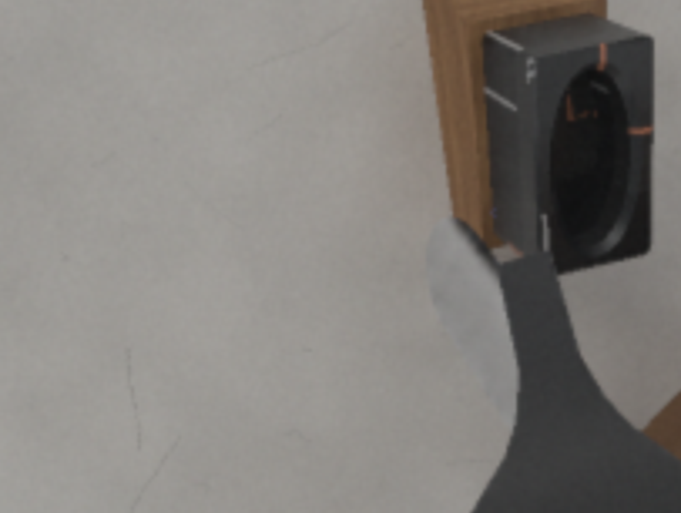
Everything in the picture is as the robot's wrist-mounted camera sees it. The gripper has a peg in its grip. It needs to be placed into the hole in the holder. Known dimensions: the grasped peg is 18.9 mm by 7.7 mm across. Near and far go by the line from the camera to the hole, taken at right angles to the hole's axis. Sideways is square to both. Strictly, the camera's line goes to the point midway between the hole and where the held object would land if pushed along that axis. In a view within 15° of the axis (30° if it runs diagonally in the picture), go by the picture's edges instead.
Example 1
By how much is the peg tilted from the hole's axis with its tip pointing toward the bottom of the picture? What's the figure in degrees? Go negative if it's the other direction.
-6
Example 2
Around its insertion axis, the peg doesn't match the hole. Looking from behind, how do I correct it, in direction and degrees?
Clockwise by 14°
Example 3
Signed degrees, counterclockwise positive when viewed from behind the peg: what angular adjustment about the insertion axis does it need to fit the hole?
-14
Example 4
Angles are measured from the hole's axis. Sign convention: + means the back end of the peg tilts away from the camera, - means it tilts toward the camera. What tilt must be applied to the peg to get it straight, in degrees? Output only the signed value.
-6
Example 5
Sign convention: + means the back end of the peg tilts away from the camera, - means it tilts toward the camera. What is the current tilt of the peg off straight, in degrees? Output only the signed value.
+6
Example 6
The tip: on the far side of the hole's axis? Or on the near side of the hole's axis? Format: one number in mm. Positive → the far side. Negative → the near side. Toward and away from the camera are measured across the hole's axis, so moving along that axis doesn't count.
-5.5
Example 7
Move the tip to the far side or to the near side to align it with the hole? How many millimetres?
5.5 mm to the far side
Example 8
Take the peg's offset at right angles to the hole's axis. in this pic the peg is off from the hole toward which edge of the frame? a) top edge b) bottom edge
b
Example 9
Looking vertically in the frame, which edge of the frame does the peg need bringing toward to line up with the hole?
The top edge
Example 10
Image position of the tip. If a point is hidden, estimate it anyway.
[461, 282]
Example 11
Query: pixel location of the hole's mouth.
[596, 163]
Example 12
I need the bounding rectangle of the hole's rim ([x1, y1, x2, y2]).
[557, 70, 634, 248]
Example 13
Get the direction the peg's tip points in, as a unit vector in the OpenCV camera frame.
[-0.27, -0.58, 0.77]
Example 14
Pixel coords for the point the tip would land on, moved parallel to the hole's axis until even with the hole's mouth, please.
[450, 270]
